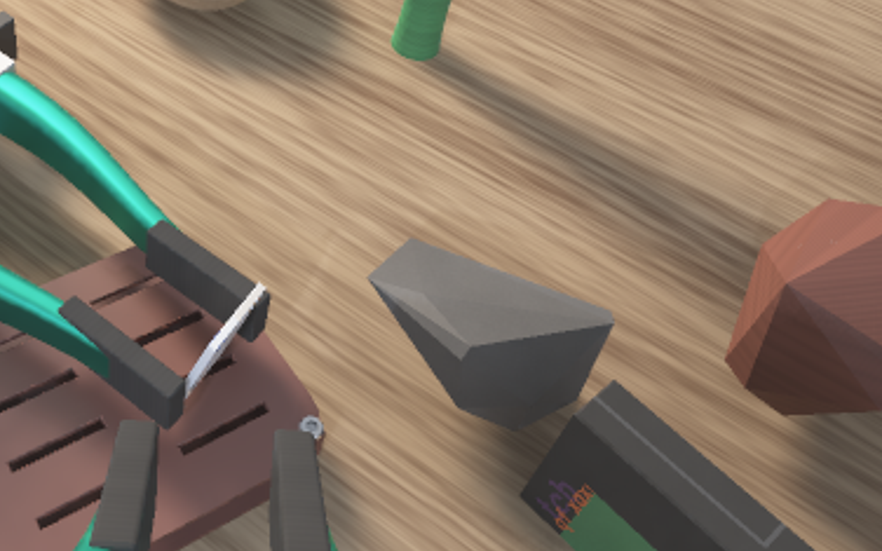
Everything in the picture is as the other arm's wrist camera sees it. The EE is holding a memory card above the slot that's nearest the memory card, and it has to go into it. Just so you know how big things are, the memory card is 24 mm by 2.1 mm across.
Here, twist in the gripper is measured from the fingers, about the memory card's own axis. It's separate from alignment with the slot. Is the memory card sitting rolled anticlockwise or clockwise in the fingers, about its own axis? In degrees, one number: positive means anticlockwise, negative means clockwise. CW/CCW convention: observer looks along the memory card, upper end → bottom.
+5.6

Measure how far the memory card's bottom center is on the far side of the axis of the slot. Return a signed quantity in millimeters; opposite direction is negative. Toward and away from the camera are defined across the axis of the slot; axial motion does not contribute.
-3

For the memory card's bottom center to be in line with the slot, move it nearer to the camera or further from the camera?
further

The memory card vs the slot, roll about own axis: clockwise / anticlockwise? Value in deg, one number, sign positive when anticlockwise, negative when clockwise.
+26.2

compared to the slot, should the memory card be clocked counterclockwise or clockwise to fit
clockwise

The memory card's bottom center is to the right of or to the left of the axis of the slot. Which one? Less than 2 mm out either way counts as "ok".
ok
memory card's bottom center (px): (193, 382)
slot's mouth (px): (192, 378)
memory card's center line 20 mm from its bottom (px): (220, 342)
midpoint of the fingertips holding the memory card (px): (220, 361)
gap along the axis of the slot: 2 mm
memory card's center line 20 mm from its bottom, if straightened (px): (197, 339)
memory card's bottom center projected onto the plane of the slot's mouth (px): (192, 387)
